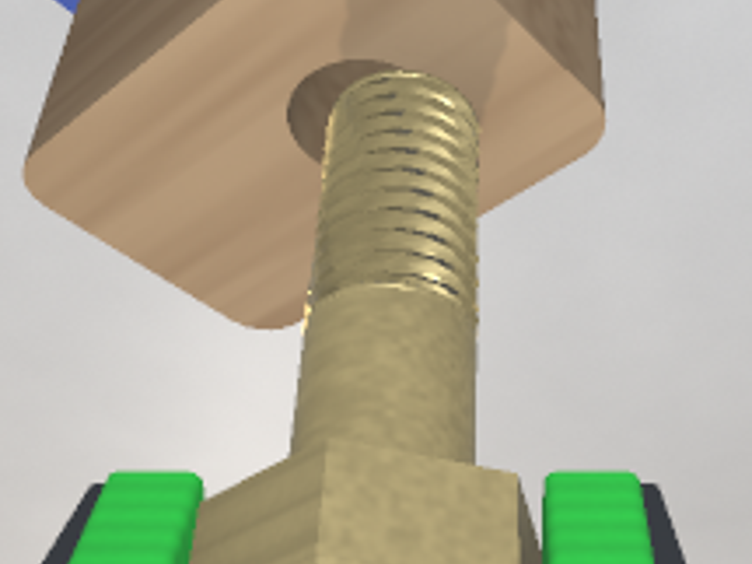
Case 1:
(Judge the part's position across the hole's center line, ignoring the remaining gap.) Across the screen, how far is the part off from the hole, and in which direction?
3.9 mm to the right
